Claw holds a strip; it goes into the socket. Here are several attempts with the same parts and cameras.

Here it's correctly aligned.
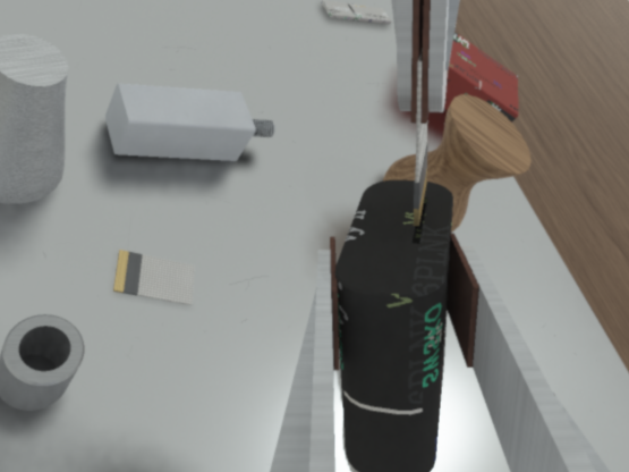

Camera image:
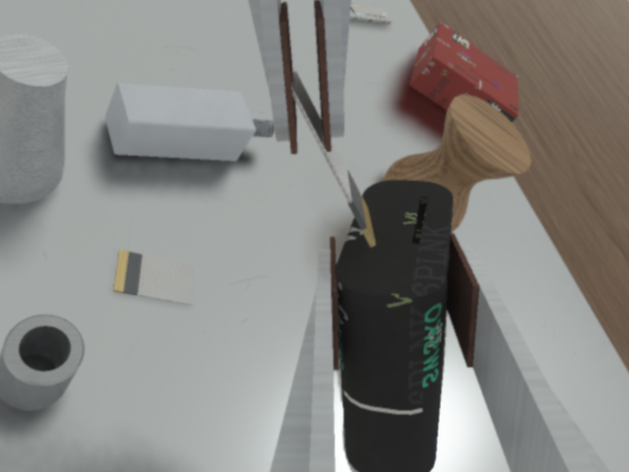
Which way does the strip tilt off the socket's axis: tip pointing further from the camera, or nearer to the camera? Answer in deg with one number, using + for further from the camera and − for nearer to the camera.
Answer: -5
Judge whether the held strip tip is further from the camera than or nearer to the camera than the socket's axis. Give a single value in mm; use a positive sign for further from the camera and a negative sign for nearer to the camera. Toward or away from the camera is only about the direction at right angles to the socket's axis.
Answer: -11
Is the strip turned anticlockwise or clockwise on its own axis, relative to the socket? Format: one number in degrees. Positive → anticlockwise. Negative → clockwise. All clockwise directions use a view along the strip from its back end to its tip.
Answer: 16
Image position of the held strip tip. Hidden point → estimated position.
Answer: (369,226)
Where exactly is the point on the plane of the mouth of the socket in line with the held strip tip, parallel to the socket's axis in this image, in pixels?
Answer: (369,242)

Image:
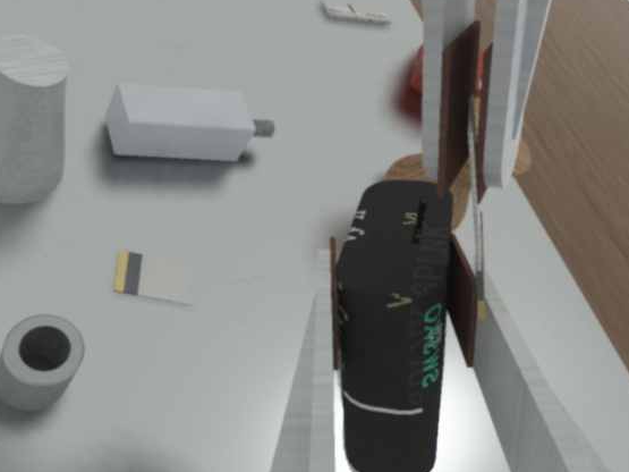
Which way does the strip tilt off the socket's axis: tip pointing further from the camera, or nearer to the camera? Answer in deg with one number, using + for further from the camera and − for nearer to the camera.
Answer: 0
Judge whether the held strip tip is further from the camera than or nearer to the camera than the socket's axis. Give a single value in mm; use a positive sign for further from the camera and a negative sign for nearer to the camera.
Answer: -24
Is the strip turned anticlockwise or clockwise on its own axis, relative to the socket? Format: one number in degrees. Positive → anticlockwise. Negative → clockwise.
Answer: 1
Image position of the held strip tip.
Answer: (481,284)
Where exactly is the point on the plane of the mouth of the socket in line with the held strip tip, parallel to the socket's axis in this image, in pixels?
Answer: (481,285)

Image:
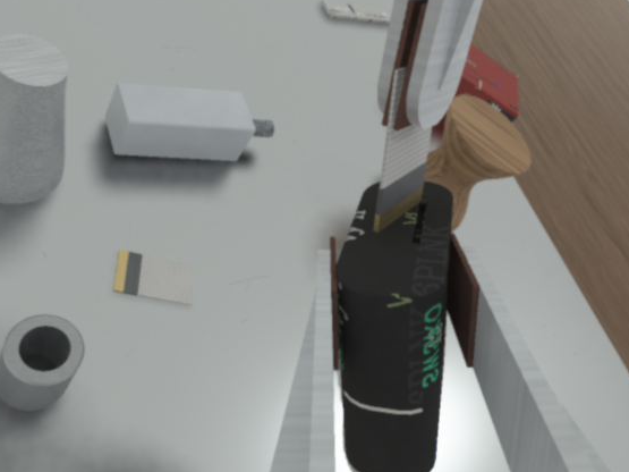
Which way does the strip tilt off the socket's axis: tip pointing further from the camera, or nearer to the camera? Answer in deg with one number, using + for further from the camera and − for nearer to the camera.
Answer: -3
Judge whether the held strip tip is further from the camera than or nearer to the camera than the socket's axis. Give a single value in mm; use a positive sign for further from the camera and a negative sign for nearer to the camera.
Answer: -1
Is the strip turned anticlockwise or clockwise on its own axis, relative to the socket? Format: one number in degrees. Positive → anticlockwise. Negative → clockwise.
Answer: -22
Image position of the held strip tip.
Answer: (398,215)
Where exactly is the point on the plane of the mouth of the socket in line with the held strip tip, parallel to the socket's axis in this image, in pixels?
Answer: (398,220)

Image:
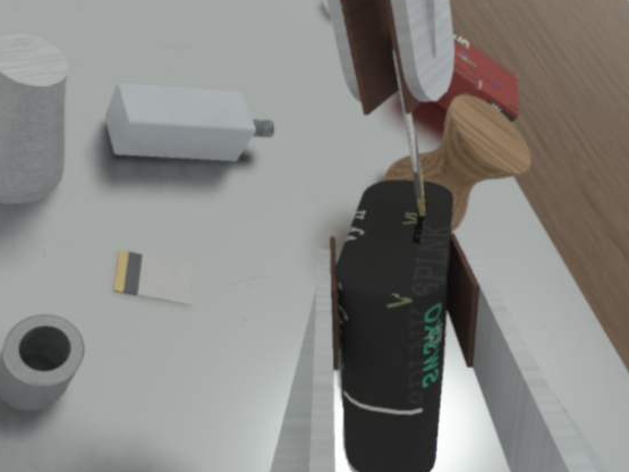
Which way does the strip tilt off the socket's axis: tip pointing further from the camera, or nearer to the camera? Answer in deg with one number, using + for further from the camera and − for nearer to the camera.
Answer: -1
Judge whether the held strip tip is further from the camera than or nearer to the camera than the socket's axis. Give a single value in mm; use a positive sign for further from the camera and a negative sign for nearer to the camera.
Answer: 0
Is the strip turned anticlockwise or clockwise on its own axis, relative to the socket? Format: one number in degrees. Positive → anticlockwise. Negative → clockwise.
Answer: 7
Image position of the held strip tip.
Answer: (421,193)
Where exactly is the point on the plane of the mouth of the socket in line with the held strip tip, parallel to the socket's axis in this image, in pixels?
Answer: (420,218)

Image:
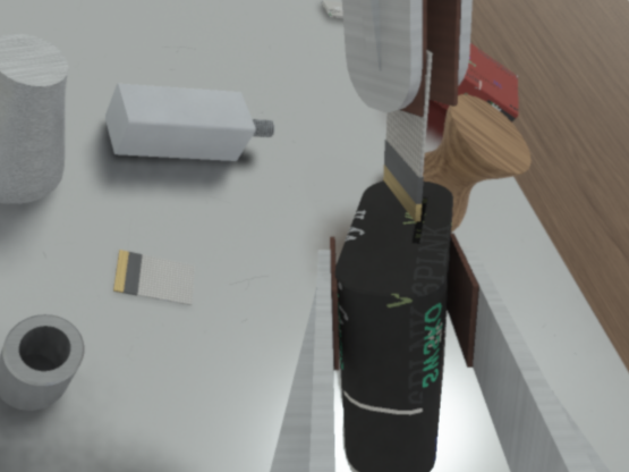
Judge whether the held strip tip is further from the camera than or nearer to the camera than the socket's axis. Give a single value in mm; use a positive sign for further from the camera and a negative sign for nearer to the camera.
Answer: -2
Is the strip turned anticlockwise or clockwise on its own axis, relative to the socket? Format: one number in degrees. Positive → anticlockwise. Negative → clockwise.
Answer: 27
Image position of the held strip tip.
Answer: (400,199)
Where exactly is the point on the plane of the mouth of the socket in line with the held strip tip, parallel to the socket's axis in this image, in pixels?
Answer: (400,222)

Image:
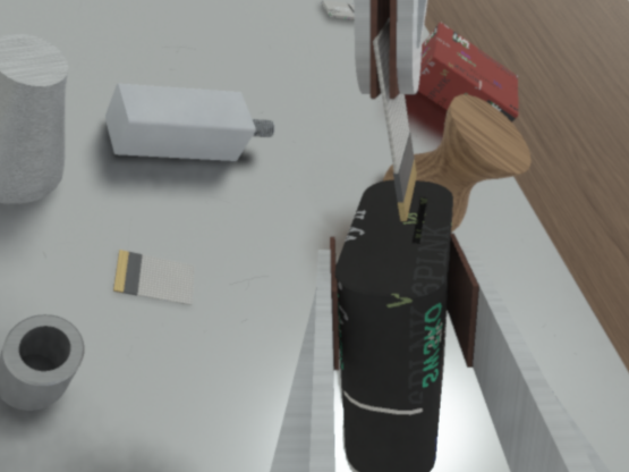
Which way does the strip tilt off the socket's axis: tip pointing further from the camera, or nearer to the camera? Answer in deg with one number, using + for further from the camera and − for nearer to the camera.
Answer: -1
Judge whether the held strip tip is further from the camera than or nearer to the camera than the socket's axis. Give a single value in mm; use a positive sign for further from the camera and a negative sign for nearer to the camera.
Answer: -9
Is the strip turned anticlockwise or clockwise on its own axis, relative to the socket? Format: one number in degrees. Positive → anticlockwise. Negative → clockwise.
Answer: 0
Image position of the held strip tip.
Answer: (409,196)
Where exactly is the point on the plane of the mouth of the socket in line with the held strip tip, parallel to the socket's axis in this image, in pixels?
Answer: (408,238)

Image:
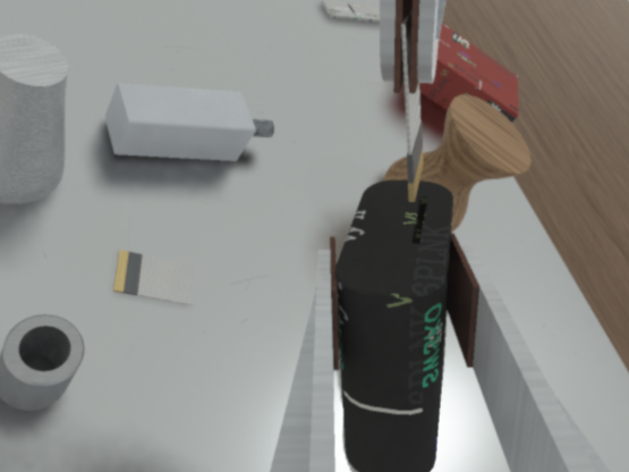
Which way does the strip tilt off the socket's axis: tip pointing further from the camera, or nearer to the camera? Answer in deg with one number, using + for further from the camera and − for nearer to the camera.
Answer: -3
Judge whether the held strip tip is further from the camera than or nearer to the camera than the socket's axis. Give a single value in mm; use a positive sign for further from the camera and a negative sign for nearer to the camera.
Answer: -2
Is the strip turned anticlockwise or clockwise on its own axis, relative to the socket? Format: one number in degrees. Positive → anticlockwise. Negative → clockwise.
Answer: 0
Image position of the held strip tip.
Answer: (416,181)
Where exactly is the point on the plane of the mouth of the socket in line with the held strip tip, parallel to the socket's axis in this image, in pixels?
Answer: (415,223)
